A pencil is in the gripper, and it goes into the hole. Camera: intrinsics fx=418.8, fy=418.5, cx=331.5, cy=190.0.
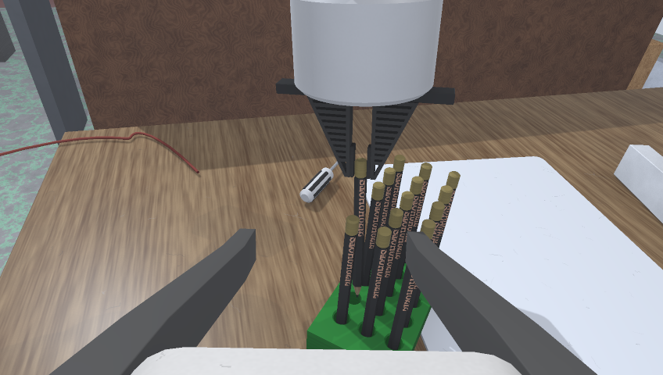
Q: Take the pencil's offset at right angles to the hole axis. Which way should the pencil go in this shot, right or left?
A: It should go left.

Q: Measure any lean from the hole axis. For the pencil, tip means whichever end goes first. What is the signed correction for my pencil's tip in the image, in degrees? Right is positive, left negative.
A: -5°

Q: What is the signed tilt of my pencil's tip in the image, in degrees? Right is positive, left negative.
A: 5°

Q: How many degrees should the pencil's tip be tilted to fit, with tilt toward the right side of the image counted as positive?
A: -5°

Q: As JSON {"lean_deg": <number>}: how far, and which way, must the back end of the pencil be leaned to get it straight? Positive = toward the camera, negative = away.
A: {"lean_deg": 5}
